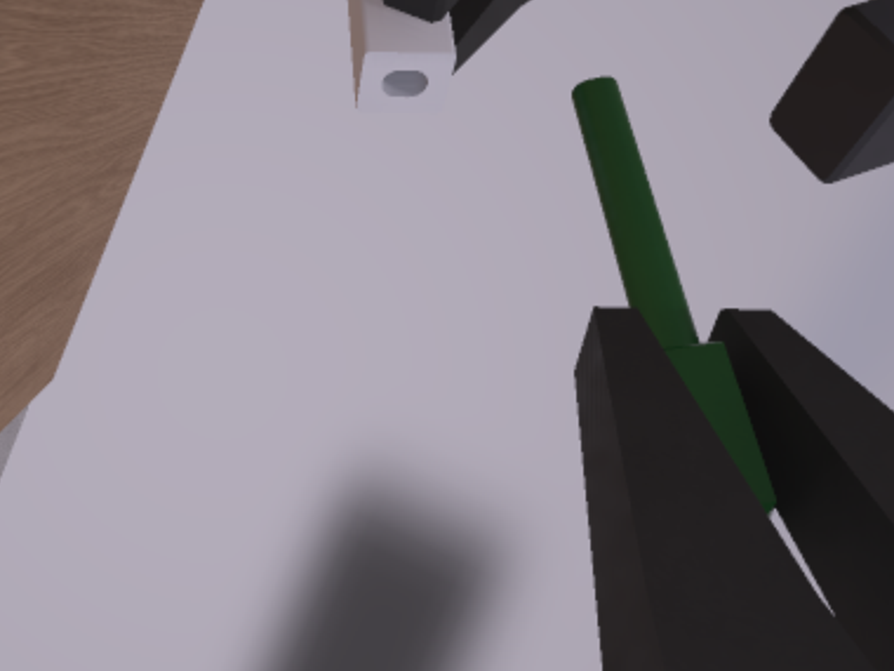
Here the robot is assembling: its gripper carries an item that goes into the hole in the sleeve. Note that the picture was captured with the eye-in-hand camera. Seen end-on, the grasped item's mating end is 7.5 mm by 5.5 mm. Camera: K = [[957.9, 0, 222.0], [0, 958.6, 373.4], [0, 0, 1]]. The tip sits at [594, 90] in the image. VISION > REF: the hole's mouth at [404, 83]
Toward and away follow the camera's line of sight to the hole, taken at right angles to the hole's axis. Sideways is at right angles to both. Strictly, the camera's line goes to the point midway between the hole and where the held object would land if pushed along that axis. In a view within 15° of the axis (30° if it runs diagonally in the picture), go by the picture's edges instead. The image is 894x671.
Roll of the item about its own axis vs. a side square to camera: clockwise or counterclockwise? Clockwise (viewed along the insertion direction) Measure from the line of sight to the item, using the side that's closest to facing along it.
Clockwise
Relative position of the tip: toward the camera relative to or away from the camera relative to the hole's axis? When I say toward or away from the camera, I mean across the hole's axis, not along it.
Away
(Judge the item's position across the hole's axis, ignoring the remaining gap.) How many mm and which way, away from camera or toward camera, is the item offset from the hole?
12.5 mm away from the camera.
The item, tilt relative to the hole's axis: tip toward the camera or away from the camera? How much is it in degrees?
Away, 2.2°
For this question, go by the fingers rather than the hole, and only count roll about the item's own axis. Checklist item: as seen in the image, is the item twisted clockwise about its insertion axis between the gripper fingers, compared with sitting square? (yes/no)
No
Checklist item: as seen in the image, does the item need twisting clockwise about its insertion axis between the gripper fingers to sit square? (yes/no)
Yes
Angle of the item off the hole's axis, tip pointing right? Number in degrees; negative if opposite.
-0.8
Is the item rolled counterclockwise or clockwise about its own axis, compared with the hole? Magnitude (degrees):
Counterclockwise, 17.3°
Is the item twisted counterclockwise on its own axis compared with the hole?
Yes
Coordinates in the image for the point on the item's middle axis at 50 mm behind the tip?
[664, 326]
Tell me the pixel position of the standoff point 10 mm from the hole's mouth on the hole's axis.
[409, 126]
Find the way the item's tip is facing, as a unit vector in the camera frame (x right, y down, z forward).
[0.02, -0.83, 0.56]
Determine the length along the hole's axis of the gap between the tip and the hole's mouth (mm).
0.3 mm
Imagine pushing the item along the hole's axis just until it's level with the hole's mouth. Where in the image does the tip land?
[594, 89]
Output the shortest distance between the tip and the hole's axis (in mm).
32.3 mm
